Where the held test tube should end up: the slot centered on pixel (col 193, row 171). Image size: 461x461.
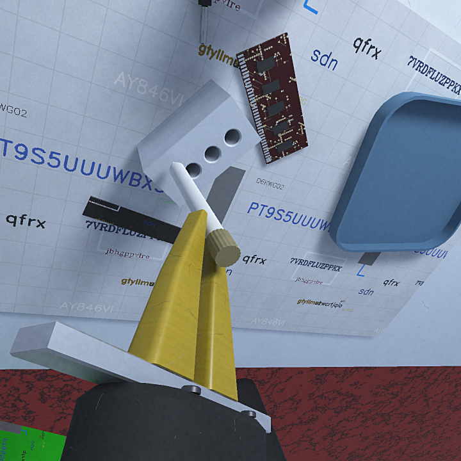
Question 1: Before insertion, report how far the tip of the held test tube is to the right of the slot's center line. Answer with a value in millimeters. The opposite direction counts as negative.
-8

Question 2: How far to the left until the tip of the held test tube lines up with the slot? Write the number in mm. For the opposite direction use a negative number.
-8

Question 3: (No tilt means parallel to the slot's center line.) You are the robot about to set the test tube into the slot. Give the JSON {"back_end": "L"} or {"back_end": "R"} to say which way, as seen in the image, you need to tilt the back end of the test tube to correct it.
{"back_end": "L"}

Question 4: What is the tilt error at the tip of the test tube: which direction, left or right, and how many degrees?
Left, 3.5°

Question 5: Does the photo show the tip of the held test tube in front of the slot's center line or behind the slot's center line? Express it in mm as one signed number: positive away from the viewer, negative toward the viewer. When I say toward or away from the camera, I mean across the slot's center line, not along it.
-11

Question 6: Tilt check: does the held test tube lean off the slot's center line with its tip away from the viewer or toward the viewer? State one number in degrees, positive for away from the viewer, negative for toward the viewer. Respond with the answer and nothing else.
-3.5
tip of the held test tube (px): (173, 163)
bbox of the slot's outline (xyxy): [185, 163, 200, 178]
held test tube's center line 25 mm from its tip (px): (186, 186)
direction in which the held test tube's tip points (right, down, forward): [-0.35, -0.57, 0.74]
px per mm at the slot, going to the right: 1.8
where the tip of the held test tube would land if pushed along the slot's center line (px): (172, 160)
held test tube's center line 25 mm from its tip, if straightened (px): (182, 184)
